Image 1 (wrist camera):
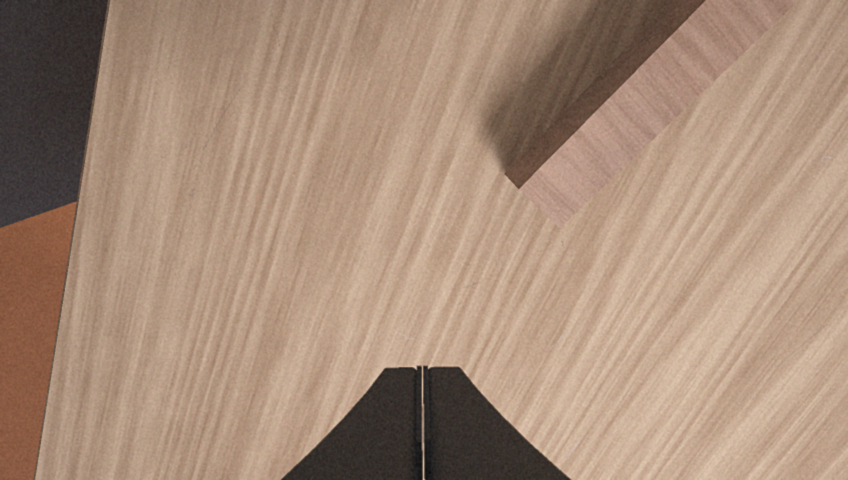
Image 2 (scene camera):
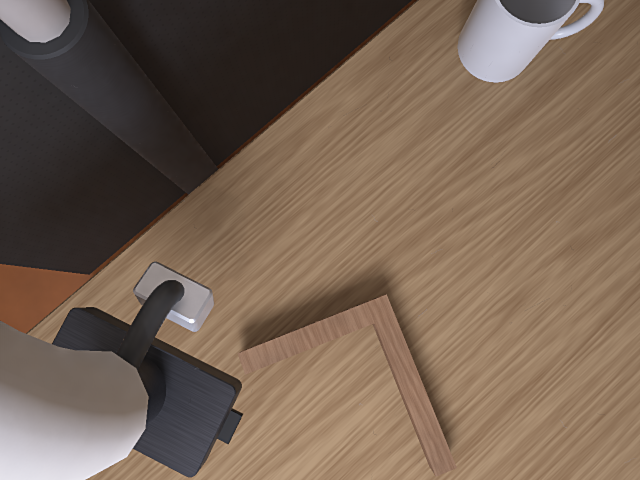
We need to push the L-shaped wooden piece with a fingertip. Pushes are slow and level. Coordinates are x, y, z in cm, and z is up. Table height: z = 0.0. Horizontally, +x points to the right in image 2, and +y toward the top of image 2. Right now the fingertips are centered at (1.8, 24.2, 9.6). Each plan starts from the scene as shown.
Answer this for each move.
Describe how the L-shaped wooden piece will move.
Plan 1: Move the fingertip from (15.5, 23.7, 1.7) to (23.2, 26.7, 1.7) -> It slides along with almost no turn.
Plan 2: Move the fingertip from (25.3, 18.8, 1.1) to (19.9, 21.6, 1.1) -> It slides, and turns clockwise by about 15° (seen from above).
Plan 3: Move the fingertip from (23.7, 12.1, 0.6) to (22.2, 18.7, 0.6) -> It slides, and turns counterclockwise by about 10° (seen from above).
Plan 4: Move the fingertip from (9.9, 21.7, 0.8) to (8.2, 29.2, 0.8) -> It slides, and turns clockwise by about 30° (seen from above).
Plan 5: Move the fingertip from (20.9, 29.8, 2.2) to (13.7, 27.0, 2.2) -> It slides, and turns counterclockwise by about 30° (seen from above).
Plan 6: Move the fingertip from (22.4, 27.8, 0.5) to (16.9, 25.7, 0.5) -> It slides, and turns counterclockwise by about 25° (seen from above).
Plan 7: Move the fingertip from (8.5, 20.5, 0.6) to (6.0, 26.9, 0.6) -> It slides, and turns clockwise by about 20° (seen from above).
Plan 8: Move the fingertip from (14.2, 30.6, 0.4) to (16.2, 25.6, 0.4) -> It slides along with almost no turn.
